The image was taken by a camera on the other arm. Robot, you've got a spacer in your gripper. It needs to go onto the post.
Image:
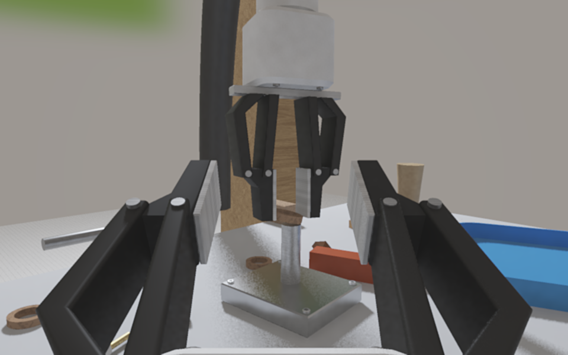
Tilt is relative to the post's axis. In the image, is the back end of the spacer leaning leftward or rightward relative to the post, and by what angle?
Rightward, 12°
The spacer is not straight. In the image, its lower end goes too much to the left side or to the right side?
left
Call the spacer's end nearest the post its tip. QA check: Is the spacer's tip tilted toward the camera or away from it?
The tip is tilted 4° toward the camera.
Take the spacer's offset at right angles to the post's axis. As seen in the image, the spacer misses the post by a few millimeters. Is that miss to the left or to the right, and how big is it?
To the left, 4.7 mm
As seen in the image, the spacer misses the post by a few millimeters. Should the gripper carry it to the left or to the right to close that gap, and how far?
To the right, 4.7 mm
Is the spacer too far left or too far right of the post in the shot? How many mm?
Left, 4.7 mm
